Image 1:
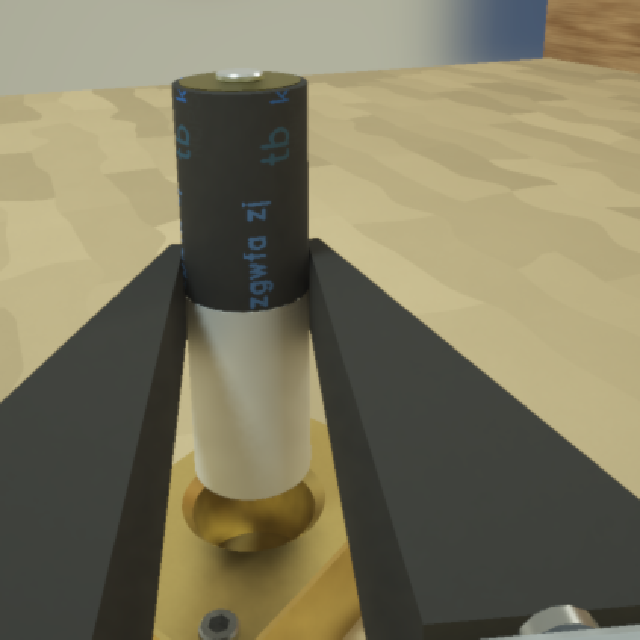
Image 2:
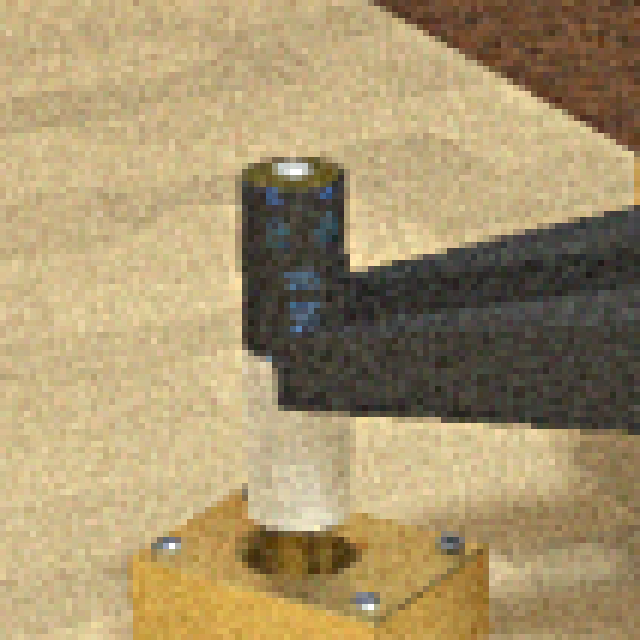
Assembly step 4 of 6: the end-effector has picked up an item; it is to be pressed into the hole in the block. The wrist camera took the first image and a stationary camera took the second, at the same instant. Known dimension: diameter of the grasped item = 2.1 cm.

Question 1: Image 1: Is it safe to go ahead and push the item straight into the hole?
Yes. It's lined up and straight, so guide it straight in.
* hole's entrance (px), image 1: (253,497)
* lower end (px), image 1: (253,461)
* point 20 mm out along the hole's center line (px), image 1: (250,404)
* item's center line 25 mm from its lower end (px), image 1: (249,339)
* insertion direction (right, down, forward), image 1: [0.01, 0.96, 0.29]
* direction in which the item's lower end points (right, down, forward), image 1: [0.01, 0.95, 0.30]
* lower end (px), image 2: (300,510)
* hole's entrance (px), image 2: (300,548)
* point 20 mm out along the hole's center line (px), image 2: (296,454)
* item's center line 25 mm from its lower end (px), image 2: (297,392)
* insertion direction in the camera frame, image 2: [0.03, 0.96, 0.29]
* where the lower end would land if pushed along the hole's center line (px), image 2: (301,547)
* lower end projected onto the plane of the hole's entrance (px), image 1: (254,499)

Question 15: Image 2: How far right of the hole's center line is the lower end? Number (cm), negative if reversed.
0.03

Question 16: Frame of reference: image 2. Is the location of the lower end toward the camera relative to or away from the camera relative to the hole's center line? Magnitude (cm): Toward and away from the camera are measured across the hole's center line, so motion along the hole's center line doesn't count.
0.01 cm away
